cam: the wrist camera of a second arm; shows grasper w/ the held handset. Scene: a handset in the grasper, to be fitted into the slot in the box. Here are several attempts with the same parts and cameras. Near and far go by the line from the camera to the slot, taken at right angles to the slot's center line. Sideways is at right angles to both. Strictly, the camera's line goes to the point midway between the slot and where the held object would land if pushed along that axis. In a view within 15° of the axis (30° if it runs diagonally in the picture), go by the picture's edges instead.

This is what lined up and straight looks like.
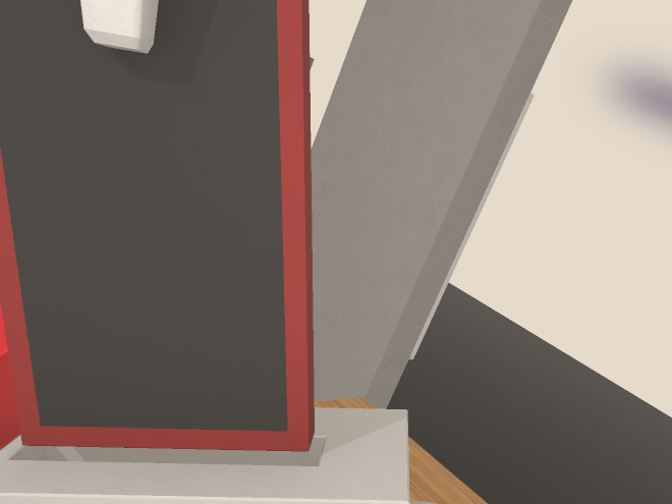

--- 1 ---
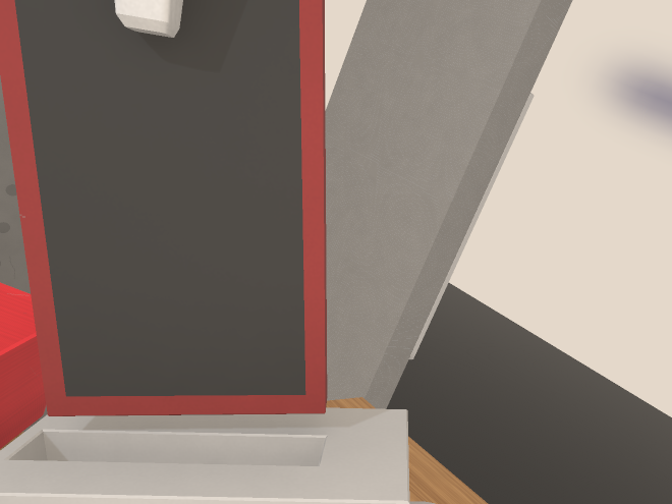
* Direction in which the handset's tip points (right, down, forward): [-0.03, 0.96, 0.26]

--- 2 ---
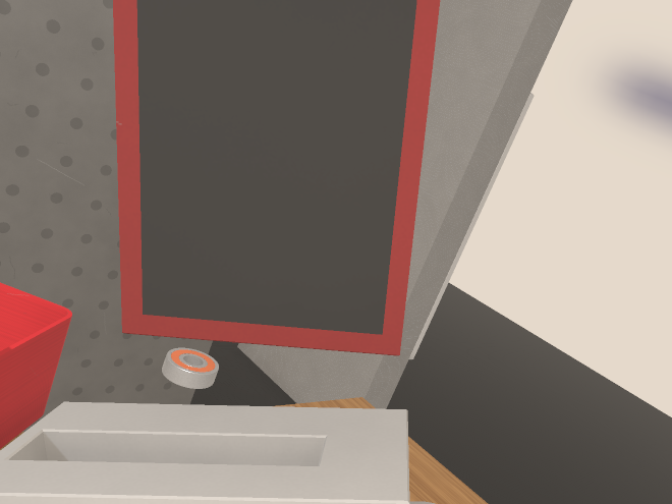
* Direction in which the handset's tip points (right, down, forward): [-0.11, 0.95, 0.29]

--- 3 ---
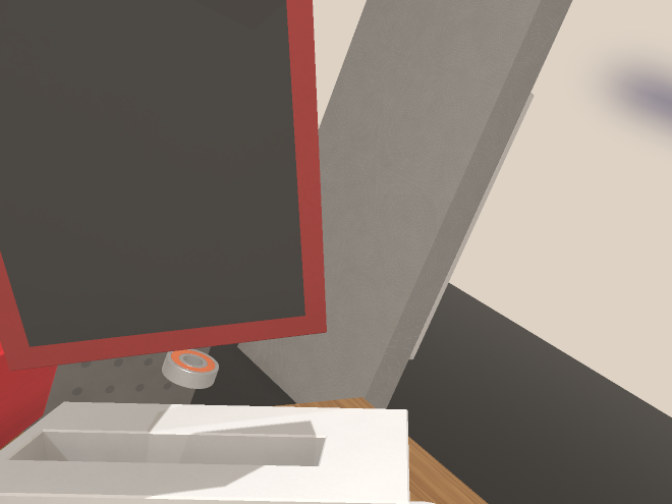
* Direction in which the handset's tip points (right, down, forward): [-0.02, 0.89, 0.45]

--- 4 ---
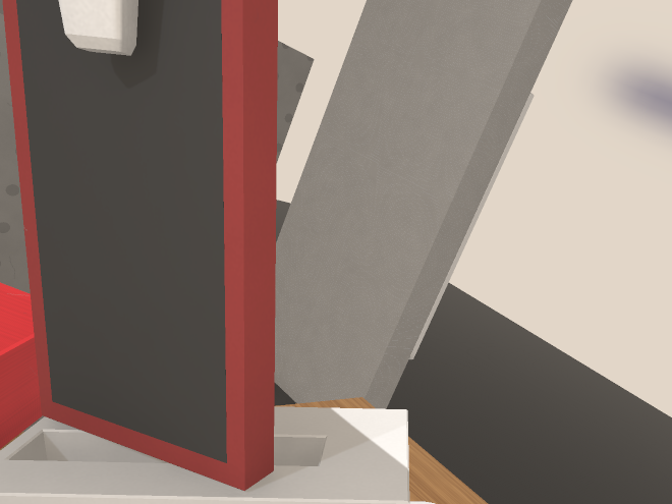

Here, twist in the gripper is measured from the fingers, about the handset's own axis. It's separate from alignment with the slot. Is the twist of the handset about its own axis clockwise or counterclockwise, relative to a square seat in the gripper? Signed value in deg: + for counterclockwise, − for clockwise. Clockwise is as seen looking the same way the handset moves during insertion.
-26.7
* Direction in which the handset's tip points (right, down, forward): [-0.06, 0.97, 0.25]

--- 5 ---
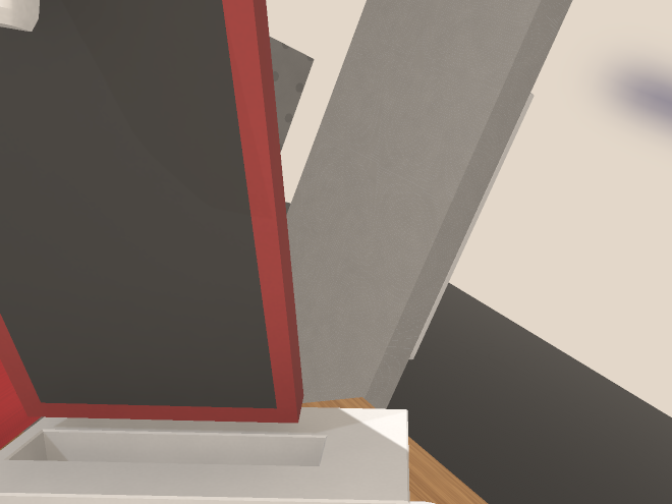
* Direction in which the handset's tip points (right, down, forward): [-0.03, 0.81, 0.59]

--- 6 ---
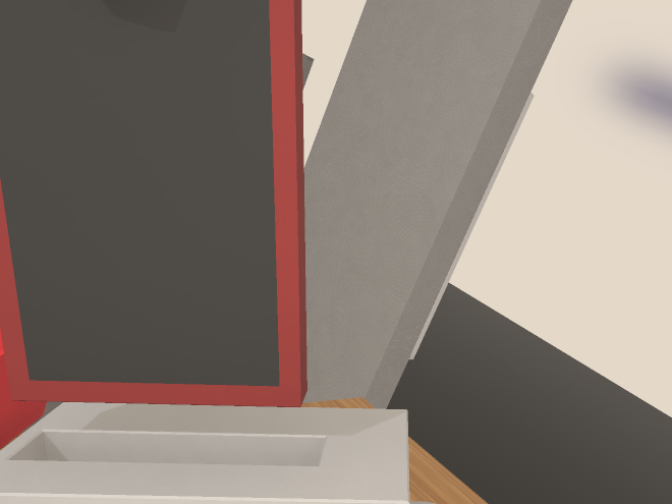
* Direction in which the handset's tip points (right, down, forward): [-0.03, 0.96, 0.26]
